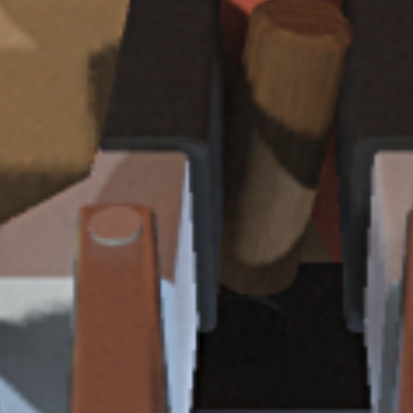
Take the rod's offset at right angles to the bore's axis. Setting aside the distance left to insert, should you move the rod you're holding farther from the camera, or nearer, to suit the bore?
Nearer

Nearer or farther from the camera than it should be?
farther

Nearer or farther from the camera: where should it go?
nearer

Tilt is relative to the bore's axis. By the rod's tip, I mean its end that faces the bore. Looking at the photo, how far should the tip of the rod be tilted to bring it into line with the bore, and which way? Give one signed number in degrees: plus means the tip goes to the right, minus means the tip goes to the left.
10°

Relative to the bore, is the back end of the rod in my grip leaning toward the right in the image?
Yes

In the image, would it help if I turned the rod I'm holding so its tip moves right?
Yes

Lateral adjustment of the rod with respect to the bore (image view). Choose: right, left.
Left
